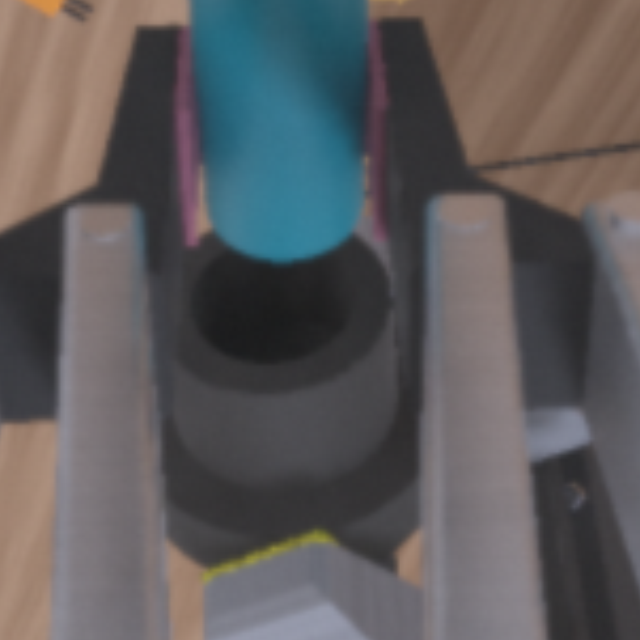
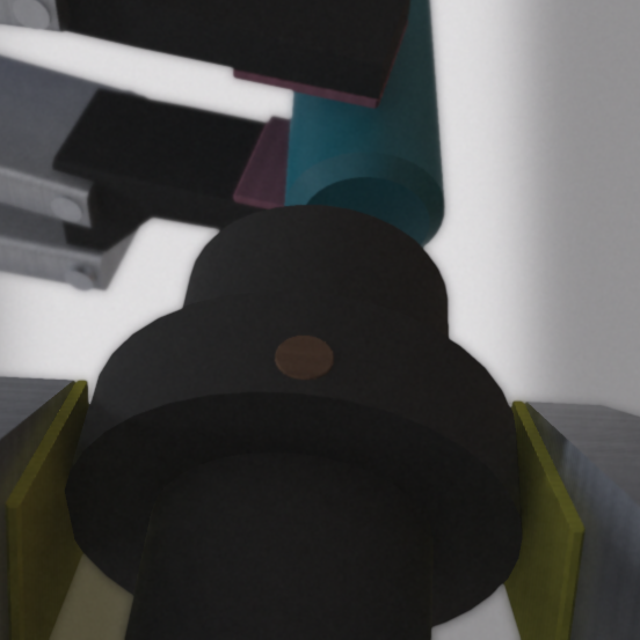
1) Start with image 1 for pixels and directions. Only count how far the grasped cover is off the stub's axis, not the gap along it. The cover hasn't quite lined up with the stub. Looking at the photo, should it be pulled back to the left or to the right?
It should be pulled back to the right.
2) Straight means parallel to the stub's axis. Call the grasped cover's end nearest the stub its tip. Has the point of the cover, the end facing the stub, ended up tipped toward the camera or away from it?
Away from it
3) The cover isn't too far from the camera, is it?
No, it isn't.
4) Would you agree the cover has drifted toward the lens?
Yes
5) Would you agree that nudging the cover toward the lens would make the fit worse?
Yes
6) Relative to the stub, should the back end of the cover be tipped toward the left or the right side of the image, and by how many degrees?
Toward the left side, 3.5 degrees
